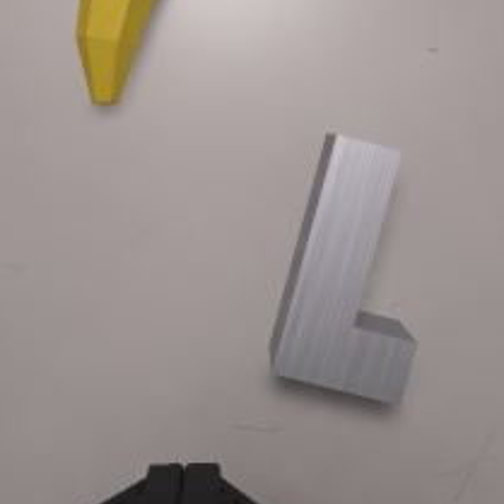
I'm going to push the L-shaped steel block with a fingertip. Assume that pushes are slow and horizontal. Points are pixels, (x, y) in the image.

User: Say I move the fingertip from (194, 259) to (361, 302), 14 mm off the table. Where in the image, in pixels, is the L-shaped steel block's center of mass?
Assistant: (339, 277)

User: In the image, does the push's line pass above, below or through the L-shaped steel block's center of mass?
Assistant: Below it

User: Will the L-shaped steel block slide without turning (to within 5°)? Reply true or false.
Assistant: false
